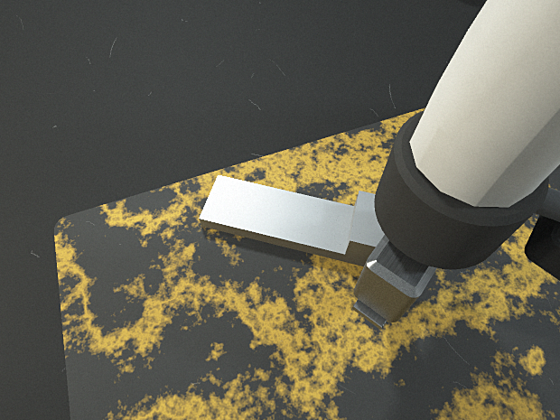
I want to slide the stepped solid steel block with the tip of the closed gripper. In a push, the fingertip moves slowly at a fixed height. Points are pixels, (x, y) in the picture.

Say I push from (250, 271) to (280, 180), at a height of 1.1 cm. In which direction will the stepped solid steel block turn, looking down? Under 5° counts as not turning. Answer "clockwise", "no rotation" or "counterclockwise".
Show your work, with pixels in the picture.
In the picture, it goes mostly up.
The center of mass is at (315, 222).
The push's line passes left of the center of mass.
Pushing up, left of the center of mass, turns it clockwise.
Answer: clockwise
